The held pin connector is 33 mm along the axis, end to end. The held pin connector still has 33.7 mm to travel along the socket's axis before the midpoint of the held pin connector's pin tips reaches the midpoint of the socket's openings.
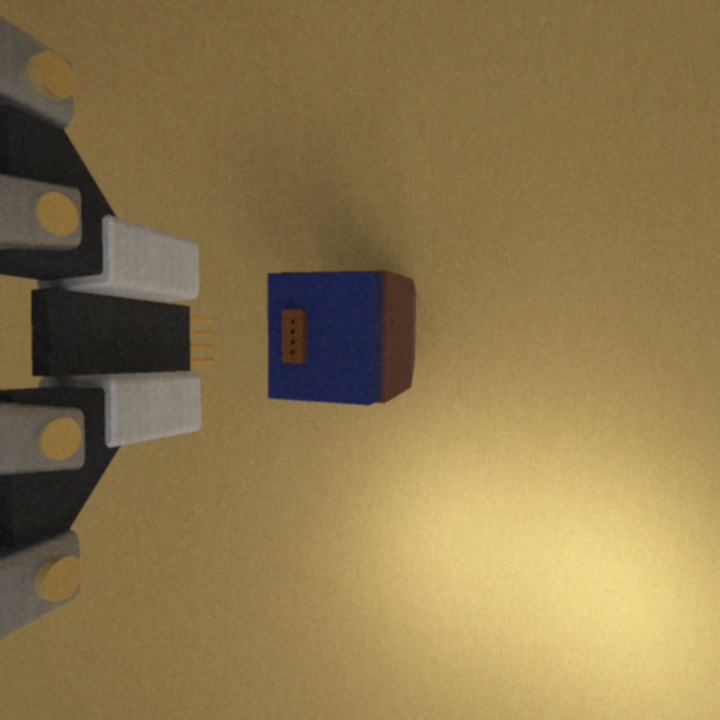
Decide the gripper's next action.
Swing the held pin connector's tail end 4.6° toward the bottom of the picture and 4.6° to the near side, pivoting on its tip. Roll it 3.3° clockwise, as seen from its tail end. Move the held pin connector 0.0006 m toward the bottom of the picture. Then slide it straight in.
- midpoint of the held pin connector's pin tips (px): (212, 340)
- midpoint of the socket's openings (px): (292, 336)
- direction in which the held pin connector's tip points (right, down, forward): [0.39, 0.00, 0.92]
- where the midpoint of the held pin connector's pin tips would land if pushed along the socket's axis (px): (292, 334)
